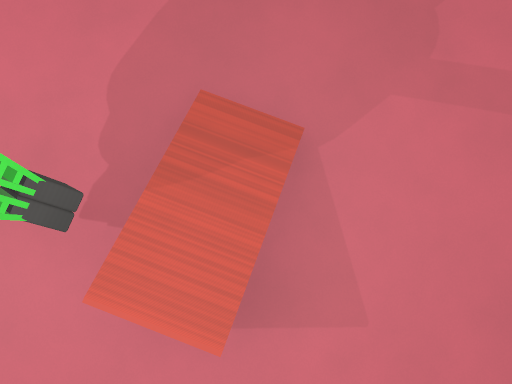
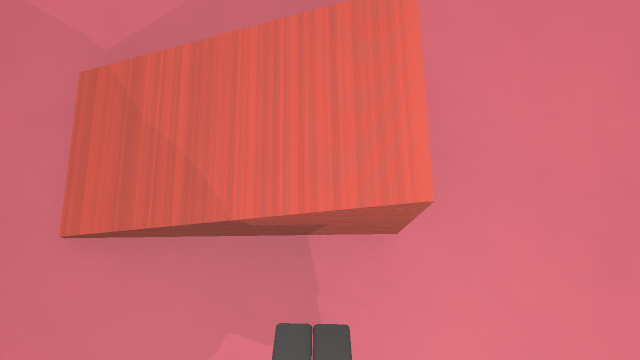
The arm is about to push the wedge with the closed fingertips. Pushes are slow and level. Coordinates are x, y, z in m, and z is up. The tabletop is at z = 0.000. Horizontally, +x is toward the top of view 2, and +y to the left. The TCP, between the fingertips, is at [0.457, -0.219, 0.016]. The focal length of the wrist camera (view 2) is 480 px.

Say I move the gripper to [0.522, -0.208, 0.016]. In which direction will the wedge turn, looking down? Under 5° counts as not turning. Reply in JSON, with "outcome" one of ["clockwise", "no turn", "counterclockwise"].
{"outcome": "no turn"}
